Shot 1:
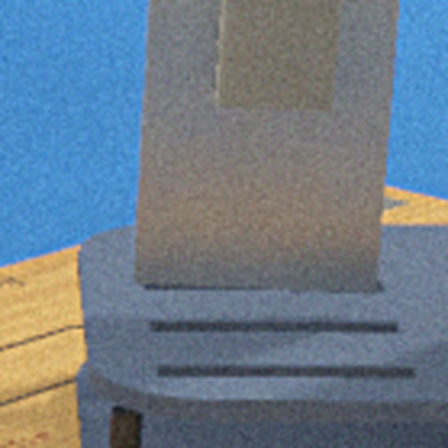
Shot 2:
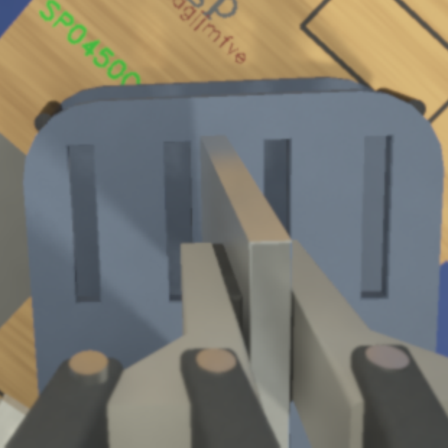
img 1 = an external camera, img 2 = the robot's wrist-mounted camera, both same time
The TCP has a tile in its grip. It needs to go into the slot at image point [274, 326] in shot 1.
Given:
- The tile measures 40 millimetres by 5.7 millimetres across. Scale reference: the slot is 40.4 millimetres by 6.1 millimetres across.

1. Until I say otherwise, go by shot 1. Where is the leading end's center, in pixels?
[253, 284]
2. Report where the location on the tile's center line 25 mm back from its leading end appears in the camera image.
[264, 137]
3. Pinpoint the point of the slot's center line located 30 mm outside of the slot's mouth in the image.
[281, 147]
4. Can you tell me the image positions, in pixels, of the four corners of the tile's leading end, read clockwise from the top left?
[131, 274], [372, 285], [376, 294], [133, 284]
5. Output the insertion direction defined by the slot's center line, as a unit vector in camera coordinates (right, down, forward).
[-0.03, 0.95, 0.33]
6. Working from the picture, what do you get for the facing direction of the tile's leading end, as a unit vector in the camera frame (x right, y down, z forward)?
[-0.07, 0.95, 0.31]
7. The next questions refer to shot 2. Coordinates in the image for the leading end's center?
[213, 218]
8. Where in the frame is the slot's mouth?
[179, 223]
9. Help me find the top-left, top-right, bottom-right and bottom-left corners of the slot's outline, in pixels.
[164, 143], [190, 142], [194, 301], [169, 301]
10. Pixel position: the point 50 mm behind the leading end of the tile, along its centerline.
[260, 344]
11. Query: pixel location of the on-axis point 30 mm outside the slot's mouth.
[191, 280]
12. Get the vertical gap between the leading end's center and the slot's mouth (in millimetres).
4.7 mm
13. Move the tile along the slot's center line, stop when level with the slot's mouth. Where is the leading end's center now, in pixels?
[211, 211]
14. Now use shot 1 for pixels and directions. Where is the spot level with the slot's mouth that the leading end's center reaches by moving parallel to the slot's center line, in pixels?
[252, 311]
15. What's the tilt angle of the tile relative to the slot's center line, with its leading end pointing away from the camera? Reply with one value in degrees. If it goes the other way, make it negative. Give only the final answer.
-1
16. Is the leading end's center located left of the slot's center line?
yes
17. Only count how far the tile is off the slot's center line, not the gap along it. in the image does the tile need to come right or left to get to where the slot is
right
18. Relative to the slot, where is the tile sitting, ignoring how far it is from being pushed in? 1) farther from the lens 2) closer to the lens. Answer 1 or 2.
1
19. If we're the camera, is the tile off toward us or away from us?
away from us
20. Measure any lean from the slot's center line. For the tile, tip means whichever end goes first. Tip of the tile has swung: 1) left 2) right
1
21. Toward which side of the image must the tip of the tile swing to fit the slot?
Right
